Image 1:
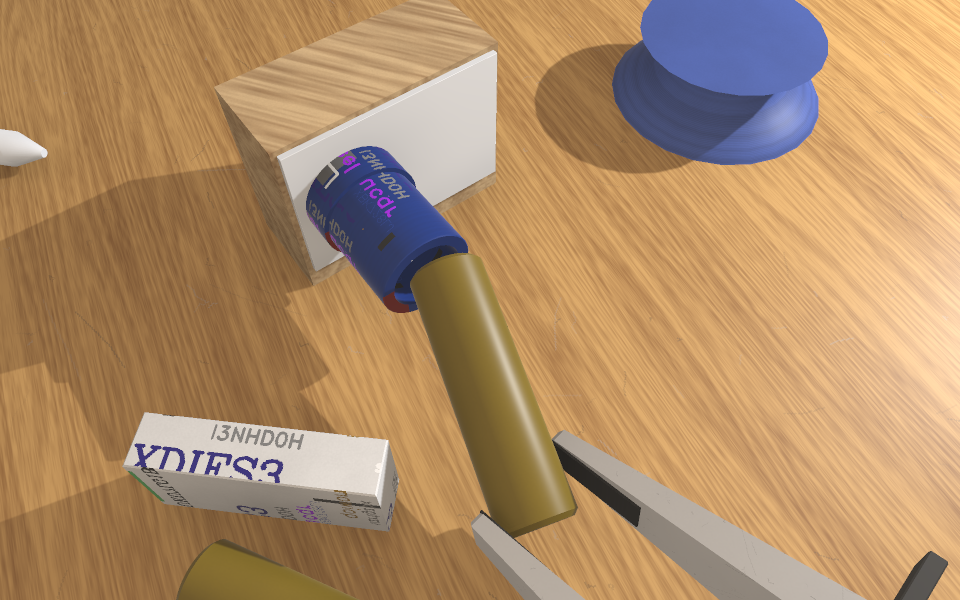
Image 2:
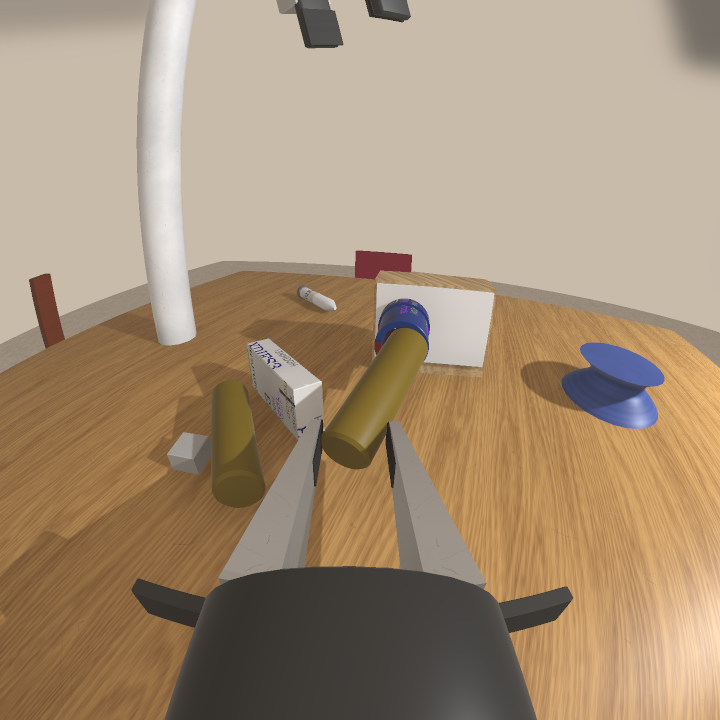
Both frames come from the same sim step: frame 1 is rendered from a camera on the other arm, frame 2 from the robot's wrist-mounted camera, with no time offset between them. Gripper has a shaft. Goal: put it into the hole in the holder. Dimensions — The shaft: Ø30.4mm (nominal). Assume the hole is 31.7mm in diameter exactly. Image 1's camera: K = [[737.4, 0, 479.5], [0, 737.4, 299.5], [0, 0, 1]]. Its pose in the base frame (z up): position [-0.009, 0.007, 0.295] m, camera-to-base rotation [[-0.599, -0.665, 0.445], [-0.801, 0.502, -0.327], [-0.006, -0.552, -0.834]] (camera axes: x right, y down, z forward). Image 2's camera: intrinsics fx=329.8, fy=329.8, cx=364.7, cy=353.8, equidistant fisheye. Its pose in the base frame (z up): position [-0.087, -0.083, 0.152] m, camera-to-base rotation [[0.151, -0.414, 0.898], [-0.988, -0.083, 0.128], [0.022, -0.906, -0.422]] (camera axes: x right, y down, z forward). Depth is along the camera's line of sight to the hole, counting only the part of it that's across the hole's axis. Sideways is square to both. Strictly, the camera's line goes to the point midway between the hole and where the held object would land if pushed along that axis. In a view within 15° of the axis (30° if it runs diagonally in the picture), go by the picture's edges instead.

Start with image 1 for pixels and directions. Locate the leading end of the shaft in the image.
x=444, y=269

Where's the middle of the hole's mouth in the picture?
x=427, y=275

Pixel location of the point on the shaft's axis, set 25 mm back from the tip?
x=465, y=325

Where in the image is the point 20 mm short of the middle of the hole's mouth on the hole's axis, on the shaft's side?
x=456, y=308

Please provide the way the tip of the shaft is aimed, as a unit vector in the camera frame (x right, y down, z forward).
[-0.34, -0.89, 0.31]

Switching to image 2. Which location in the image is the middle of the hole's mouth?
x=401, y=347

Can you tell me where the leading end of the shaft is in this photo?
x=408, y=344

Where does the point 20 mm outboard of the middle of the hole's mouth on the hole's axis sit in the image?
x=400, y=358

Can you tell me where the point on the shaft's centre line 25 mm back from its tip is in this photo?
x=397, y=364

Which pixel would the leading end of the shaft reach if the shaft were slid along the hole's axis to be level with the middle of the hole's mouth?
x=409, y=341

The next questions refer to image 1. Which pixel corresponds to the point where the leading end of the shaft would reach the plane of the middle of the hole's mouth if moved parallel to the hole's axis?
x=437, y=261

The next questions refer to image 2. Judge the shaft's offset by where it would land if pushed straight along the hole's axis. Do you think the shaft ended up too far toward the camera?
Yes

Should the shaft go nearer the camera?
No

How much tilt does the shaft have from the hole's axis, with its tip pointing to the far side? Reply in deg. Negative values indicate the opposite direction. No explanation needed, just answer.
-14

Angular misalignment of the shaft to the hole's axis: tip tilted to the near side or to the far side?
near side
